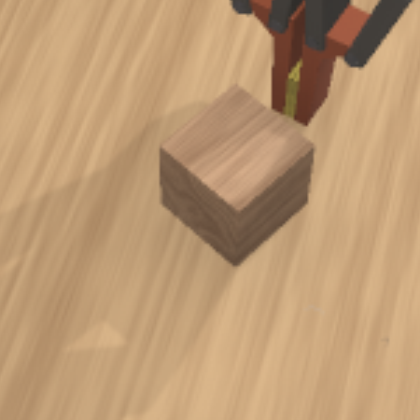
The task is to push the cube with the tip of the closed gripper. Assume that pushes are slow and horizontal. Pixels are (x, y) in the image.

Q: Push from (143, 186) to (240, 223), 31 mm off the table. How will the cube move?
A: It slides, and turns counterclockwise by about 15° (seen from above).
